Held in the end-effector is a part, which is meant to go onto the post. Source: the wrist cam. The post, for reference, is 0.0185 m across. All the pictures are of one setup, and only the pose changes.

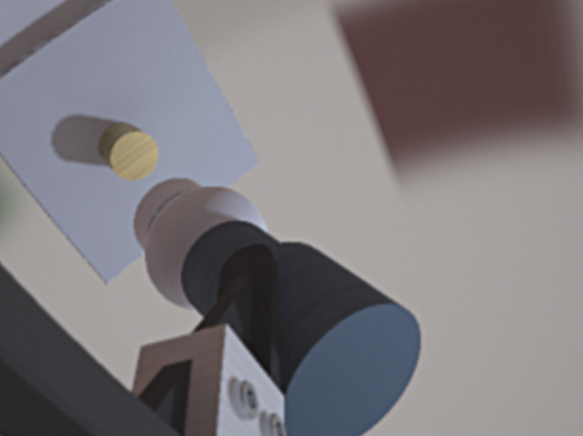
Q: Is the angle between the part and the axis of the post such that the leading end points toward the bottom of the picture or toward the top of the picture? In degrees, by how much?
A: 0.0°

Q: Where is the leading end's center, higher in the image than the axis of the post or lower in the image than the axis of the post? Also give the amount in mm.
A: 0.4 mm lower

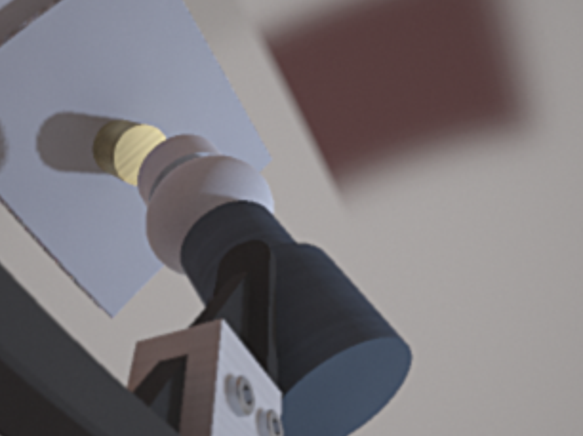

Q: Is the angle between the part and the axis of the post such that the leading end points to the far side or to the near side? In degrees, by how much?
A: 0.9° to the far side

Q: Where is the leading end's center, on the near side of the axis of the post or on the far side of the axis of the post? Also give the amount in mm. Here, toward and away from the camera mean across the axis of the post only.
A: 1.2 mm to the near side

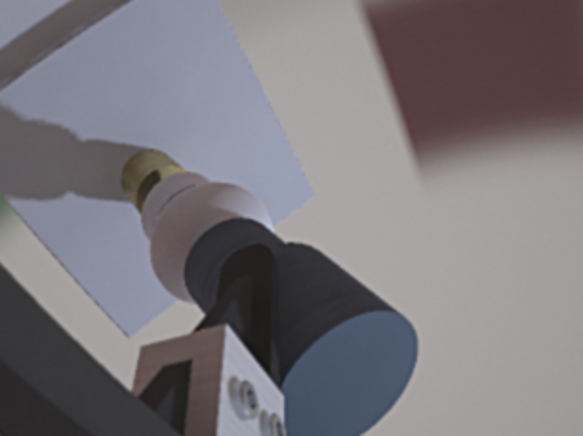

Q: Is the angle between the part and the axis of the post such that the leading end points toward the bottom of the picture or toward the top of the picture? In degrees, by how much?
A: 0.0°

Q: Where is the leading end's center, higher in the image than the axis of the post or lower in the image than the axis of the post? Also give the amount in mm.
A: 0.0 mm

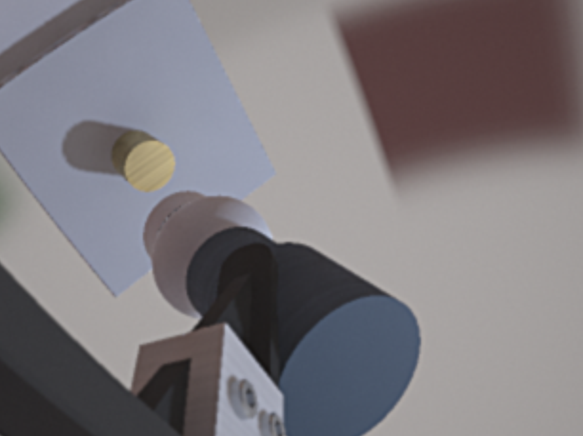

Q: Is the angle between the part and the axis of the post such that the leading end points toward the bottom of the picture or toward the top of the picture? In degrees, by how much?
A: 4.4° down

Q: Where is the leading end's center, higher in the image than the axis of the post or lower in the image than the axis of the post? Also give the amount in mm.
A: 3.7 mm lower

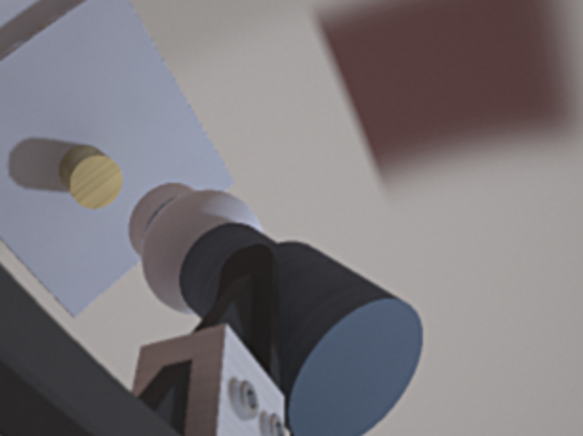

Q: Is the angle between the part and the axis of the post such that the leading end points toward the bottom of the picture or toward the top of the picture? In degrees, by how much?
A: 0.3° down
